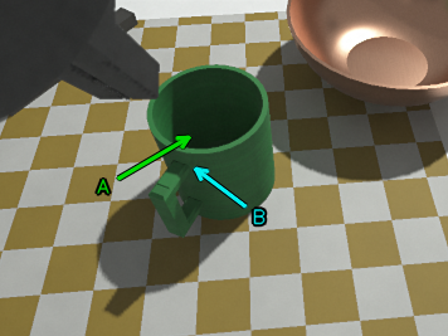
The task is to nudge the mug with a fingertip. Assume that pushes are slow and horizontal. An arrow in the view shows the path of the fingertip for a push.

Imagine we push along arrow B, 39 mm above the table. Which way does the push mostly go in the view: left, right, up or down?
left

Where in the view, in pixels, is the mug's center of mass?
(215, 156)

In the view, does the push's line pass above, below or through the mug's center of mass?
Below it

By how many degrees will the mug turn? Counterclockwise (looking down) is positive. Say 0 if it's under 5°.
-32
